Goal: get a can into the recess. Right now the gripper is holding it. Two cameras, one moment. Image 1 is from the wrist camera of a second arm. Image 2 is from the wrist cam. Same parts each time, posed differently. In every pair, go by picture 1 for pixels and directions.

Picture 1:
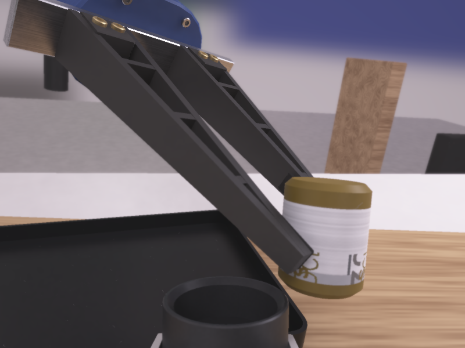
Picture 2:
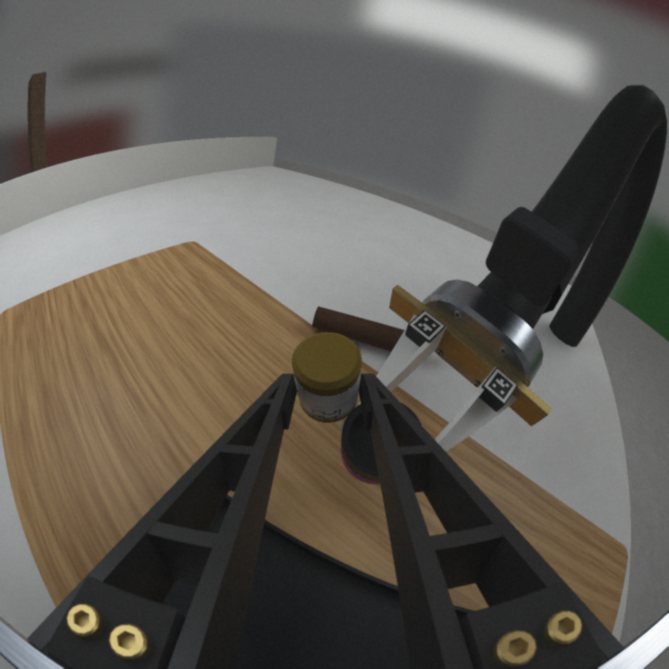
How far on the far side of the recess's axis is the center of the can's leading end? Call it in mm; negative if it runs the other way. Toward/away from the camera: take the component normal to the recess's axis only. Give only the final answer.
11
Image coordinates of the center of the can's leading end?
x=318, y=283
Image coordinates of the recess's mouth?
x=225, y=296

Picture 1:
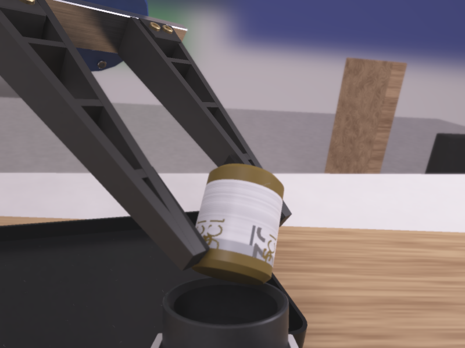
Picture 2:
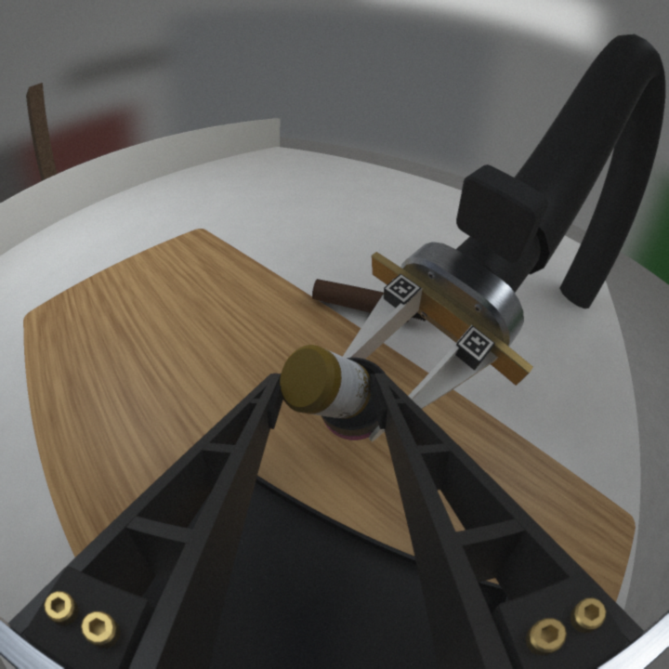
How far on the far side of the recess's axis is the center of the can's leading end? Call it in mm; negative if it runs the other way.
2
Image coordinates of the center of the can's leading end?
x=227, y=276
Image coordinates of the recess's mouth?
x=225, y=296

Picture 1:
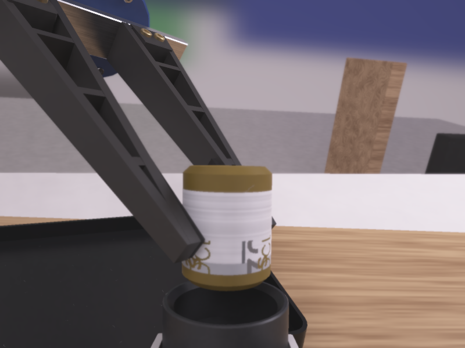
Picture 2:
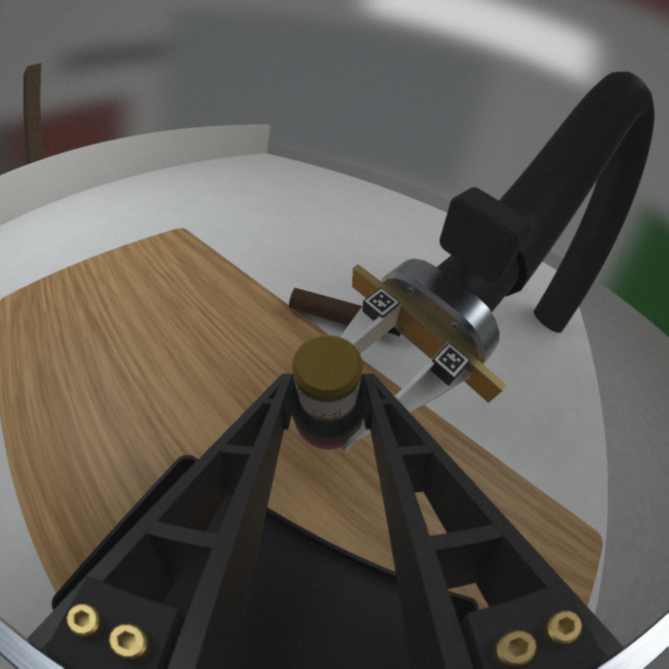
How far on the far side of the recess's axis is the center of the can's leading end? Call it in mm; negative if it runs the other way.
0
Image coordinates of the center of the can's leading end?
x=226, y=276
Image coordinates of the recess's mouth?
x=225, y=296

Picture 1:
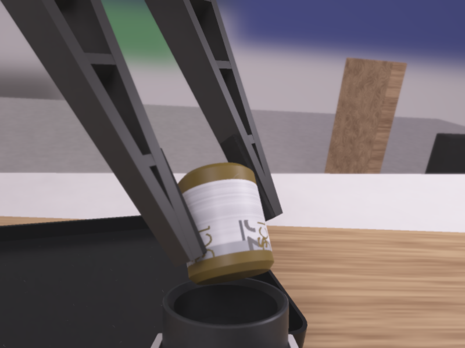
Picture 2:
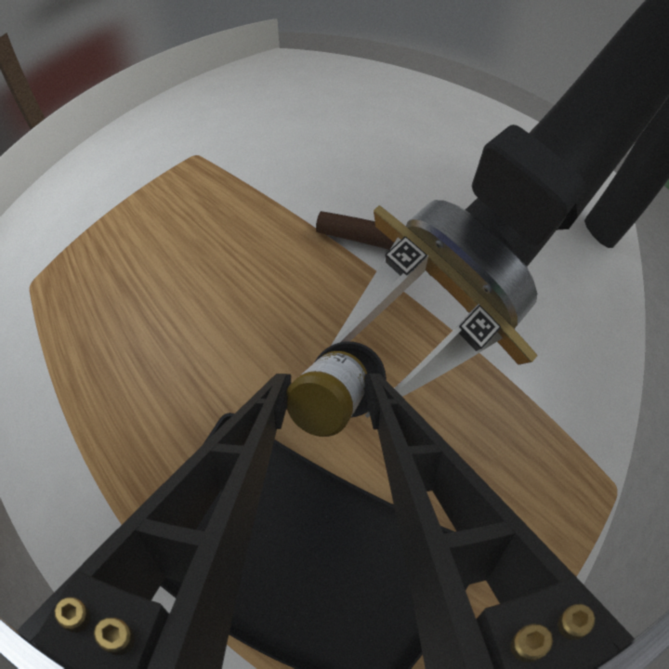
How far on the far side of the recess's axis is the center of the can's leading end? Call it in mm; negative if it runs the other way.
1
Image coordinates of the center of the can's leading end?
x=233, y=277
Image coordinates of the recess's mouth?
x=225, y=296

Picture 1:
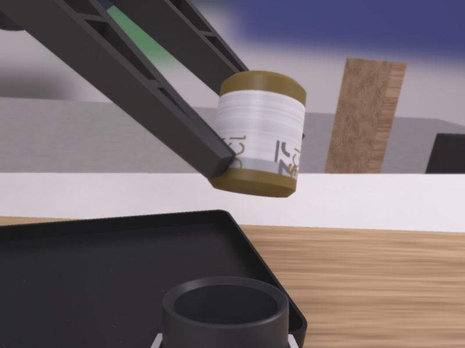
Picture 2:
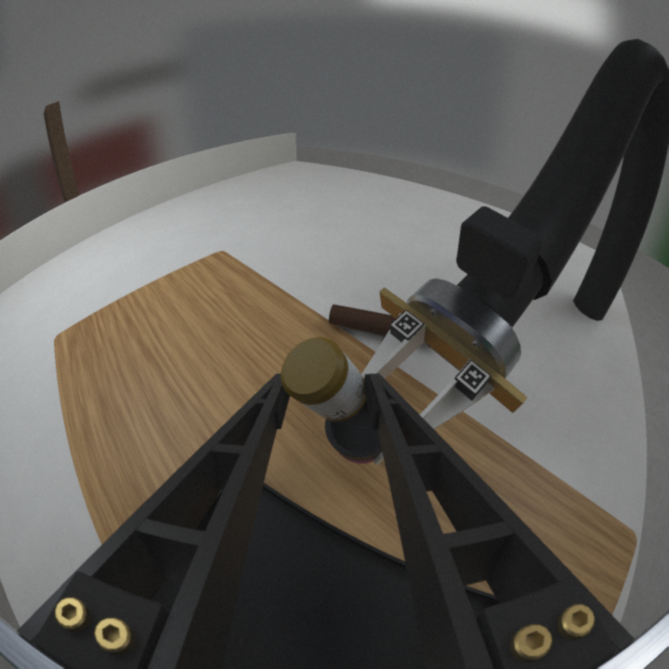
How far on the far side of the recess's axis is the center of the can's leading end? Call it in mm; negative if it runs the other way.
0
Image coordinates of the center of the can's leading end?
x=250, y=192
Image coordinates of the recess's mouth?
x=225, y=296
